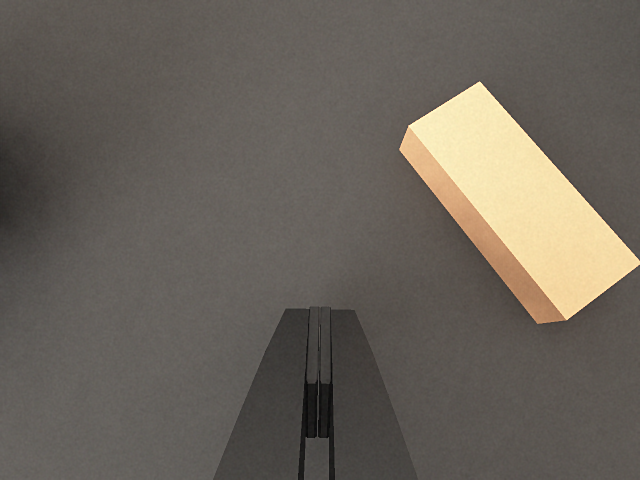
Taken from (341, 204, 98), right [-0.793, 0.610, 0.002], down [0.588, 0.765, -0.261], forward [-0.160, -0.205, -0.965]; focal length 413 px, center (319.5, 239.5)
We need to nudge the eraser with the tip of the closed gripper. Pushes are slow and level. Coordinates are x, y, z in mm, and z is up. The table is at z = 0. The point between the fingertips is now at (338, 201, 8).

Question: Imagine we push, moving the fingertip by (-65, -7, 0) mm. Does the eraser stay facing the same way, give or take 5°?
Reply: No
